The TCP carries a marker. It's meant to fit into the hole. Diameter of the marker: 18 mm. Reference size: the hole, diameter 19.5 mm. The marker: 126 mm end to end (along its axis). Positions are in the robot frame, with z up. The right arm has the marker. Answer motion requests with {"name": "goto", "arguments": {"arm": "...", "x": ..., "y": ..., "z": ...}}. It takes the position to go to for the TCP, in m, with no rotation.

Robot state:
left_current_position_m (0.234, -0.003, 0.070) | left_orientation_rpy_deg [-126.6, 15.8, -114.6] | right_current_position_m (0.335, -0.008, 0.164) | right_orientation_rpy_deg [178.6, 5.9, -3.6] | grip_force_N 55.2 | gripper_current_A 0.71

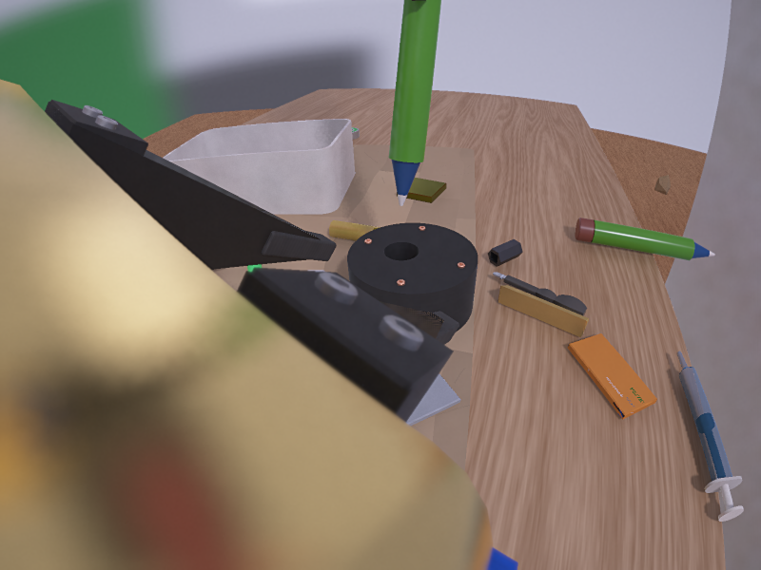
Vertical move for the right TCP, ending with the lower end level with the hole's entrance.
{"name": "goto", "arguments": {"arm": "right", "x": 0.335, "y": -0.008, "z": 0.137}}
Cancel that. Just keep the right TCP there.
{"name": "goto", "arguments": {"arm": "right", "x": 0.335, "y": -0.008, "z": 0.164}}
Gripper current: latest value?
0.71 A
